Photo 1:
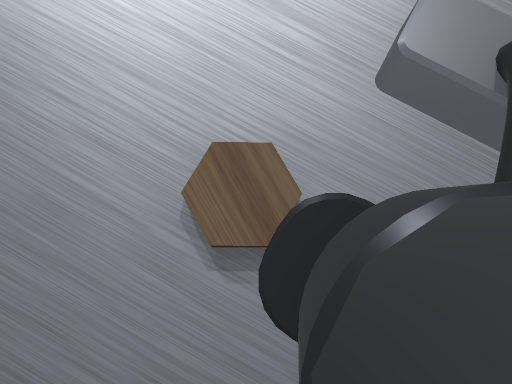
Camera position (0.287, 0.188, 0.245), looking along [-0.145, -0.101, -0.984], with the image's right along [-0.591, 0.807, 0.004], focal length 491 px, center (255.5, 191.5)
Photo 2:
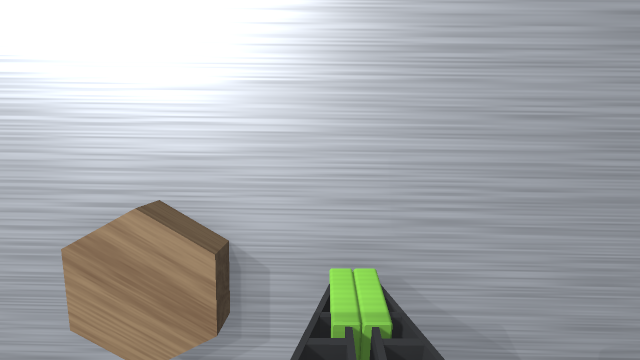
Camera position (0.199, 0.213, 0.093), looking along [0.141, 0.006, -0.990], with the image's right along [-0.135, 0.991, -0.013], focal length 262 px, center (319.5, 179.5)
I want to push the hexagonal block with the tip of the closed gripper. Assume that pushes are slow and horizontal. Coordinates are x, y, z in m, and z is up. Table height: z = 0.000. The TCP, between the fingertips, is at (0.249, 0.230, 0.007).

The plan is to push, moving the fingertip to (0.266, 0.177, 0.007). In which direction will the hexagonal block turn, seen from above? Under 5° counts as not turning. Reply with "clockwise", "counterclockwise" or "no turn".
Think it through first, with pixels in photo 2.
The push goes from (351, 290) to (199, 315).
In photo 2, it goes mostly left.
The center of mass is at (152, 283).
The push's line passes below the center of mass.
Pushing left, below the center of mass, turns it clockwise.
Answer: clockwise
